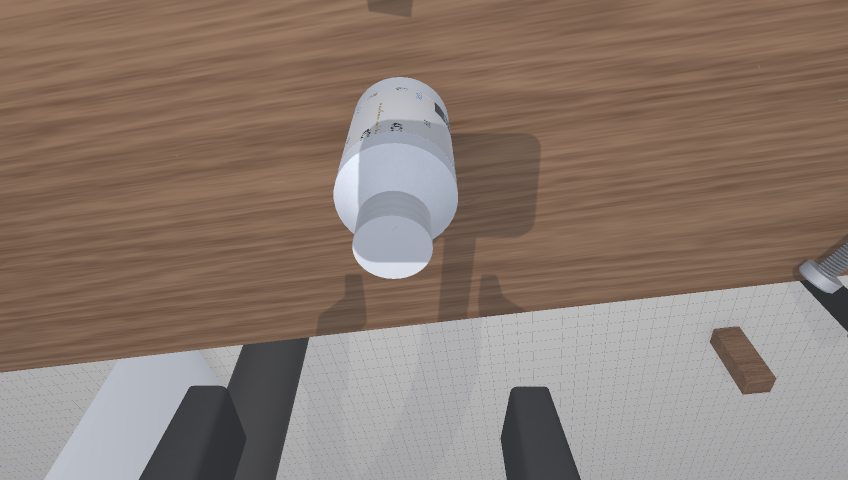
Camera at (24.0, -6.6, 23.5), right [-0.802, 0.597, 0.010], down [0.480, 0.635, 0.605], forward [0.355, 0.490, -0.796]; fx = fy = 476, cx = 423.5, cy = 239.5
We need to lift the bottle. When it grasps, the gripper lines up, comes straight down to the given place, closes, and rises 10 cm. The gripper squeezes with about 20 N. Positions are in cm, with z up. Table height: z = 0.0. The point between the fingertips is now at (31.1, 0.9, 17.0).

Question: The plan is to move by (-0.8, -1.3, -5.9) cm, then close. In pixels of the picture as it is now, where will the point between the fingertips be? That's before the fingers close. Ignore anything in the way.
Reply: (379, 223)

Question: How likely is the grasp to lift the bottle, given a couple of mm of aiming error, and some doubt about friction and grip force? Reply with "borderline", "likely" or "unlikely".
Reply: unlikely

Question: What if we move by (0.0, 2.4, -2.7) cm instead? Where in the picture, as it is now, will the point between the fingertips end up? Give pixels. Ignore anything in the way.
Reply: (429, 373)

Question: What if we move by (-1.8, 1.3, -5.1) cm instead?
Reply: (450, 273)

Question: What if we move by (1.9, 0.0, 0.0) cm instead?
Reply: (315, 441)

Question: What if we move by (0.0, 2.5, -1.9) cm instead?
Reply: (432, 398)

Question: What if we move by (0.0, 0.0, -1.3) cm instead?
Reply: (375, 369)

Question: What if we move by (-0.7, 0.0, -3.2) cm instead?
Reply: (400, 306)
